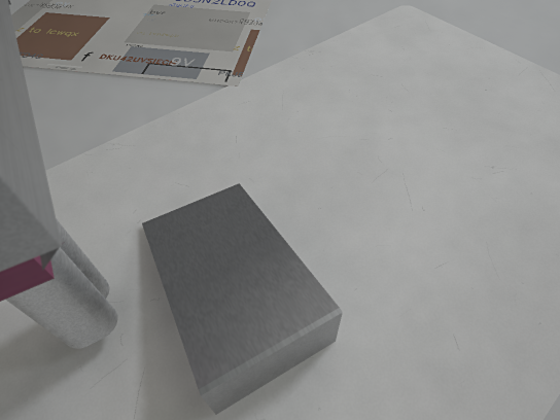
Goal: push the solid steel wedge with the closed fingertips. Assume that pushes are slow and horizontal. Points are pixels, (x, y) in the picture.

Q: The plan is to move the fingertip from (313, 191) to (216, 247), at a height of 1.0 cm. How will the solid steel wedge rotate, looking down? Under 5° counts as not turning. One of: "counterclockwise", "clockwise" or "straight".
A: counterclockwise
